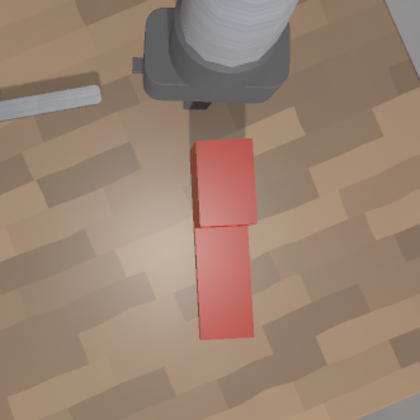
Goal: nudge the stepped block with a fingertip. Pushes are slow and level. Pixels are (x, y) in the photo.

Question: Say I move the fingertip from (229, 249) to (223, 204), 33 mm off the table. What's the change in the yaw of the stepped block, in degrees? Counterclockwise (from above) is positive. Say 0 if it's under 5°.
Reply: 0

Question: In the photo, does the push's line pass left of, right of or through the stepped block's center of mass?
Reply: Through it

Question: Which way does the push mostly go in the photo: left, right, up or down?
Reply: up
